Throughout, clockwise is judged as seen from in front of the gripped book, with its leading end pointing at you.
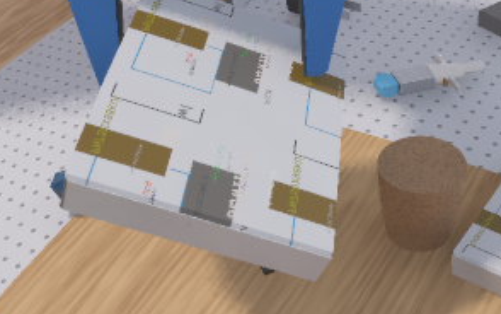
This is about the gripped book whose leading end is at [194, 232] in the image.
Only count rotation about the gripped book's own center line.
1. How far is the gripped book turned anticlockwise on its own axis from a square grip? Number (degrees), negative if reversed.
-22

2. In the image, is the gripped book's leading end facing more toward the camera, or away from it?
Toward

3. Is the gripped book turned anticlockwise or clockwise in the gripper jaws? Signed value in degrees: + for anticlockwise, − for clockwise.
-22
